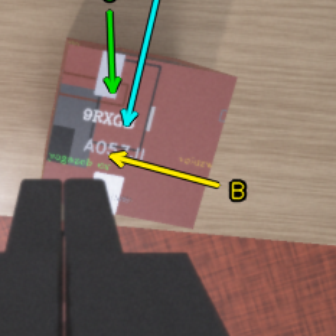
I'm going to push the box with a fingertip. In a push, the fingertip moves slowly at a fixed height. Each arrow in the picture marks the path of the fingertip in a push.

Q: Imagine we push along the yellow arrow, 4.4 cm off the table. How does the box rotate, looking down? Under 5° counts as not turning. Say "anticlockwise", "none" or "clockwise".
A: clockwise
